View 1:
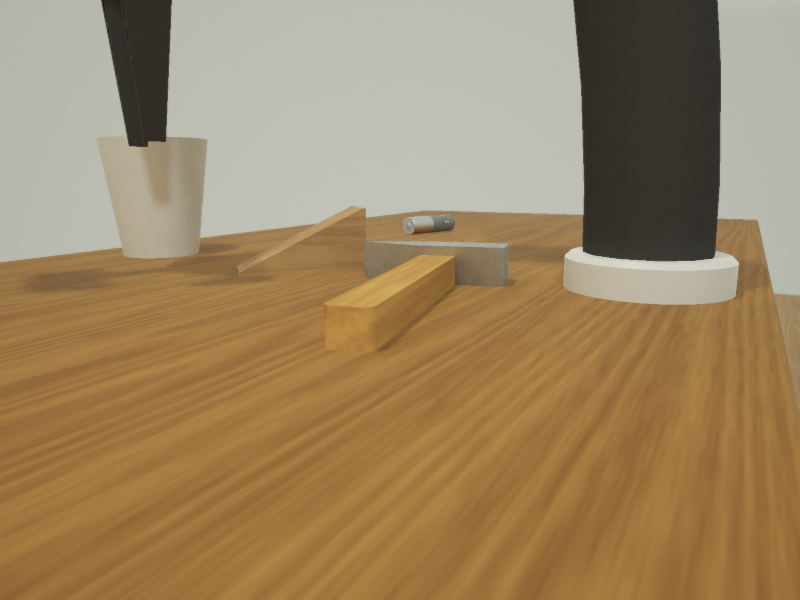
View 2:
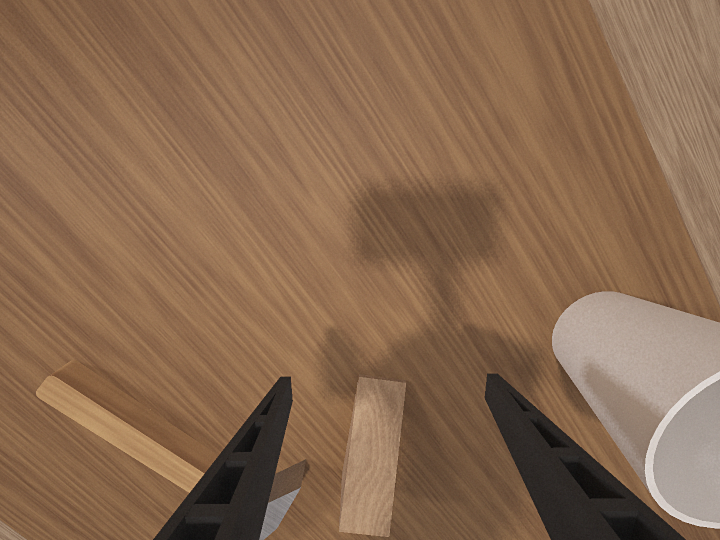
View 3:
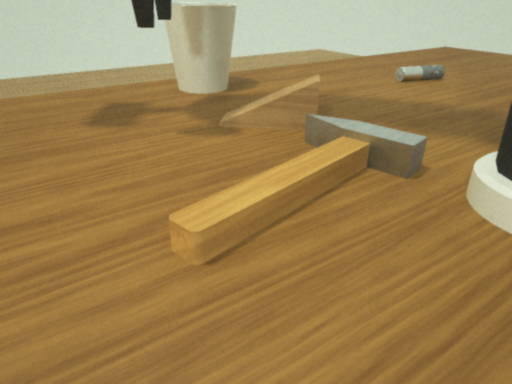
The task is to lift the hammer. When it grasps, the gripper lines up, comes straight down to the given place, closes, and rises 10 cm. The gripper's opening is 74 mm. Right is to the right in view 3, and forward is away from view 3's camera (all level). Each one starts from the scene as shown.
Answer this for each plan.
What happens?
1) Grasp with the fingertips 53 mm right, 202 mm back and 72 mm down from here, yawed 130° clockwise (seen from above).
It swings in the fingers, since they grip too far from its center of mass.
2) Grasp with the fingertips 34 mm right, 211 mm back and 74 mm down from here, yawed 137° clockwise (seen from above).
The fingers miss it, and close on air.
